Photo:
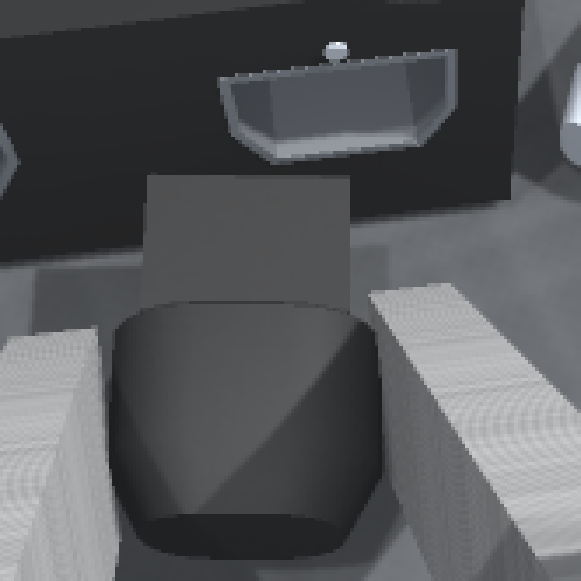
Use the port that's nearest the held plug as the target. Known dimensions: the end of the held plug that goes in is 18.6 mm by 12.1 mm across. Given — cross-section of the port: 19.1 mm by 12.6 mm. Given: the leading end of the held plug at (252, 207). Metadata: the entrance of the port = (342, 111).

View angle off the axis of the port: 56°
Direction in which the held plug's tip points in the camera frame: [0.00, -0.93, 0.36]
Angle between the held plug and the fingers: 54°
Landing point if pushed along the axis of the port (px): (249, 174)
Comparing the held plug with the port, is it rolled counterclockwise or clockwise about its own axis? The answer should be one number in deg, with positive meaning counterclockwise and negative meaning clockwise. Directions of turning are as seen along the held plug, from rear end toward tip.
-4
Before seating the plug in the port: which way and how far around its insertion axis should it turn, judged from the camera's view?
counterclockwise 4°
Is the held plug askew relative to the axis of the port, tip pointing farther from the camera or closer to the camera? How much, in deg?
Closer, 1°
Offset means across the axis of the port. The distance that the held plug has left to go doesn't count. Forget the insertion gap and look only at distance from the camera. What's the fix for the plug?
Move it toward the camera.
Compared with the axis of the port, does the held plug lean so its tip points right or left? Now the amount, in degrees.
Right, 7°
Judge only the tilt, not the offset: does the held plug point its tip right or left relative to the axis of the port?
Right
